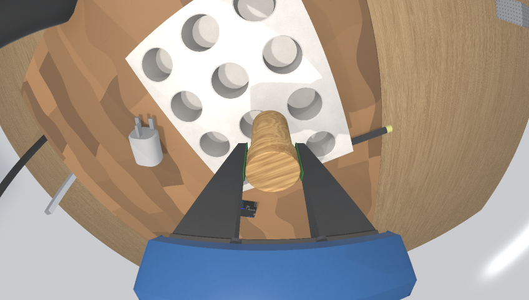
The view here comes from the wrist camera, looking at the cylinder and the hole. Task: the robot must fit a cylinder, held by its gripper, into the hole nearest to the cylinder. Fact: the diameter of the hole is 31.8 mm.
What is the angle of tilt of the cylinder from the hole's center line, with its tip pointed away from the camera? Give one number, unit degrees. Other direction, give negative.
0.0
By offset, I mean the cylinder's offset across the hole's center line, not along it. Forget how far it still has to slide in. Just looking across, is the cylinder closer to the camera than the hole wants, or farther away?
closer
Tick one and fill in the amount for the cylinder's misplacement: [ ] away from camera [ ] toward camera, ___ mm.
Toward camera, 4.4 mm
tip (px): (270, 126)
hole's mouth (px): (256, 126)
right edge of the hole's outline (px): (273, 126)
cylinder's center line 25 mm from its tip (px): (271, 142)
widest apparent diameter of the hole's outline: 34 px
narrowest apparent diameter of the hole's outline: 29 px
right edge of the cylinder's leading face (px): (287, 126)
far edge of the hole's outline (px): (257, 140)
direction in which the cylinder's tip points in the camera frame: [0.00, -0.62, 0.79]
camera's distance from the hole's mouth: 18.1 cm
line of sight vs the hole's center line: 30.0°
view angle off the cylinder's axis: 30.0°
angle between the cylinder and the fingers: 0.0°
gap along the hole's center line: 7.6 mm
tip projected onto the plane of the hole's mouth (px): (269, 122)
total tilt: 0.0°
